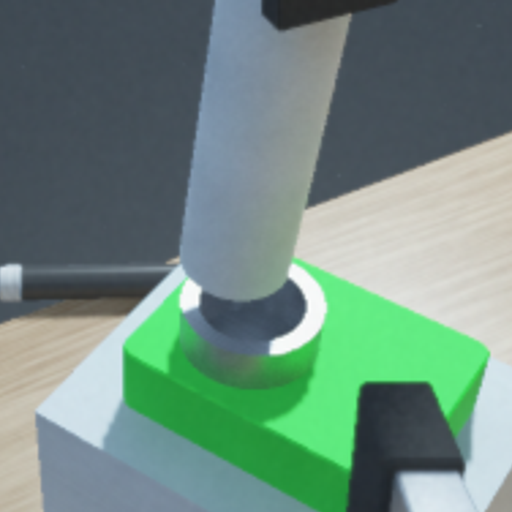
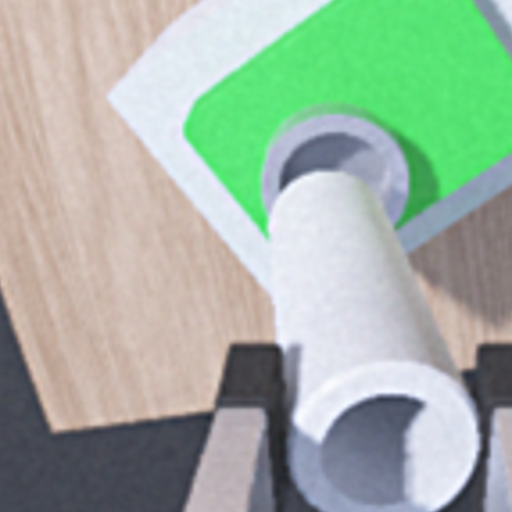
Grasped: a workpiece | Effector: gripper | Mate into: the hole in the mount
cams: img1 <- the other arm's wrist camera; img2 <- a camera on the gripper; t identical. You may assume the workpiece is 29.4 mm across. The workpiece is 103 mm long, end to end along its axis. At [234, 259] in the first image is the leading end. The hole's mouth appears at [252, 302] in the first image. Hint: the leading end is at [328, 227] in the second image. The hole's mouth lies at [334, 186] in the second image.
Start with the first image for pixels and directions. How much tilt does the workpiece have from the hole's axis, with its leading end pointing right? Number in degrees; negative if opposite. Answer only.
-4
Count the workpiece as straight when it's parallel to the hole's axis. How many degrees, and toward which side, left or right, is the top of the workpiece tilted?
4 degrees, right
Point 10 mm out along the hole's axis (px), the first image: [255, 275]
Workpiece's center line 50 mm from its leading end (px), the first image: [262, 111]
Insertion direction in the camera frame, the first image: [0.01, 0.73, 0.68]
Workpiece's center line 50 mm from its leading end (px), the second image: [349, 308]
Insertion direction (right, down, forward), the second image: [-0.07, -0.39, 0.92]
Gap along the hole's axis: 15.8 mm
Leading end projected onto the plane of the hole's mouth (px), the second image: [327, 205]
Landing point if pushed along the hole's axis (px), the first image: [231, 301]
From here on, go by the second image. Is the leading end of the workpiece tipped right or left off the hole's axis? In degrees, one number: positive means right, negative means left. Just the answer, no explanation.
-4
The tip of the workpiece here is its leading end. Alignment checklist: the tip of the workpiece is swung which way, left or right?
left
